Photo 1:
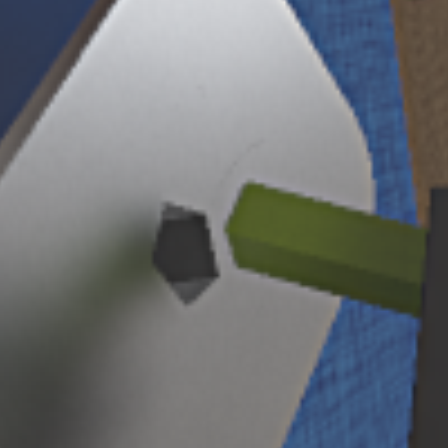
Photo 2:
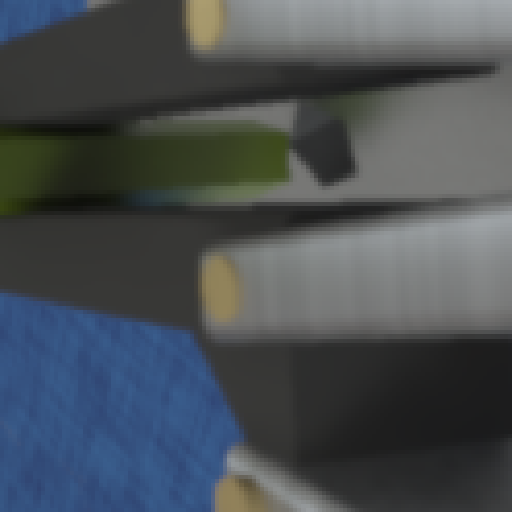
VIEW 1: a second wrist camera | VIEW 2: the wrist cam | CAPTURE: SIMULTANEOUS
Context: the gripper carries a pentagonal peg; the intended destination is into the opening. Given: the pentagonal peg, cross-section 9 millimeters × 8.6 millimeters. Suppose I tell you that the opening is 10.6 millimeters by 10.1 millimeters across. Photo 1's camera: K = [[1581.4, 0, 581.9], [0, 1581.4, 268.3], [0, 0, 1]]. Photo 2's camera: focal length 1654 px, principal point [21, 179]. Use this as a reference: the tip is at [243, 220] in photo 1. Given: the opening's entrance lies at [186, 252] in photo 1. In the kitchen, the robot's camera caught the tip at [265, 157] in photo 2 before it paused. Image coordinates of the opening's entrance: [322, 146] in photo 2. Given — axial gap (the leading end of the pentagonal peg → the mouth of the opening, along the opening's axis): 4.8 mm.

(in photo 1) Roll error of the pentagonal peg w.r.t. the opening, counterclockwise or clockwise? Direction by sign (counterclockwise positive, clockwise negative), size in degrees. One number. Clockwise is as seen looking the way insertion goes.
3
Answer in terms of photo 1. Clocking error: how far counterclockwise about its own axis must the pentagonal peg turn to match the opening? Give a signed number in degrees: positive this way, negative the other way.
-3
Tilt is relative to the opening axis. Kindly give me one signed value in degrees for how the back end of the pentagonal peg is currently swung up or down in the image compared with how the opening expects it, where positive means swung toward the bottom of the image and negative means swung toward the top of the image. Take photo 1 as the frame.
+22°
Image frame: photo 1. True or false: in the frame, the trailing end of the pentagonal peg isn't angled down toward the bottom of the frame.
False
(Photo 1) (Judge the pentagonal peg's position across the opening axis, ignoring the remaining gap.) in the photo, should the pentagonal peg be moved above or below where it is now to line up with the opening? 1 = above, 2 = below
2
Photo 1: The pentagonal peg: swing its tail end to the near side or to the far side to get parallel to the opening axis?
Near side
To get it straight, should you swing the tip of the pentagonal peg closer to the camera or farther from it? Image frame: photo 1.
farther
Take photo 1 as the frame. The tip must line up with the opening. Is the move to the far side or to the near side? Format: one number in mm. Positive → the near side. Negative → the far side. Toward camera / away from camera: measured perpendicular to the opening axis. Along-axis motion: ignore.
3.6
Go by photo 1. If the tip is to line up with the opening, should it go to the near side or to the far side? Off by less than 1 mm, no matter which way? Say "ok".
Near side
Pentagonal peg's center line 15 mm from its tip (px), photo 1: [381, 257]
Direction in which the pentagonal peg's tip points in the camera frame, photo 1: [-0.94, -0.25, 0.22]
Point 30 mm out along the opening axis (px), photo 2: [127, 261]
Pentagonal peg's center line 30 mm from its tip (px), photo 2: [76, 166]
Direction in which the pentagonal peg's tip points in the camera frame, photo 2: [0.73, -0.04, 0.68]
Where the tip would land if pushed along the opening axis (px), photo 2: [294, 141]
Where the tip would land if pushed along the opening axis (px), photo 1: [204, 226]
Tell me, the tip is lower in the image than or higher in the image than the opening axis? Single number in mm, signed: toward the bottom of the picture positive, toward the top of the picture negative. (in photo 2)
-2.1
